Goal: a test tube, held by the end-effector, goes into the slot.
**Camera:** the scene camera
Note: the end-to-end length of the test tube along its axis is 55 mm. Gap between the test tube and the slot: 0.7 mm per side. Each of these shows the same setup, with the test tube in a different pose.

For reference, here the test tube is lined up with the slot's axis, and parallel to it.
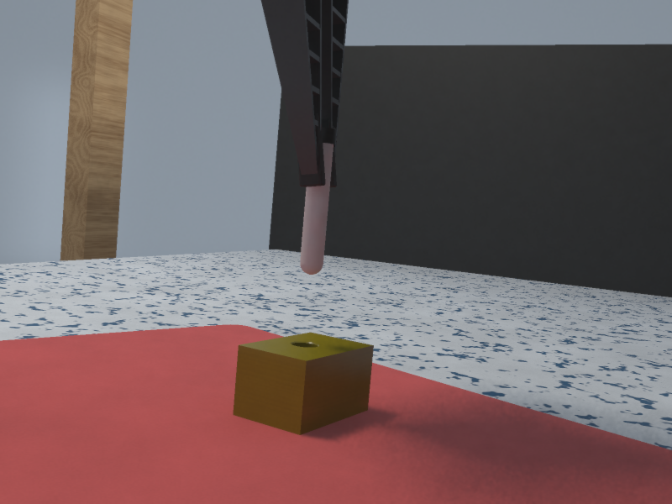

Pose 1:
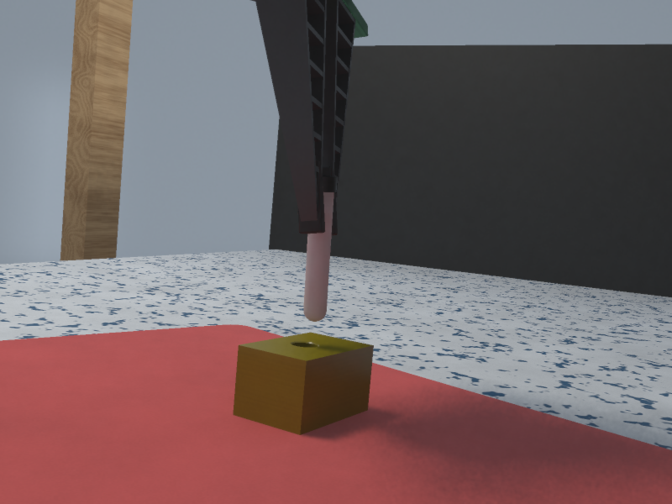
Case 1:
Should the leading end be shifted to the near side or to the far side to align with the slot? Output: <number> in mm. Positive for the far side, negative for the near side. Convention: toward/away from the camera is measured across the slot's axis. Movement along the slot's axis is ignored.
1.2
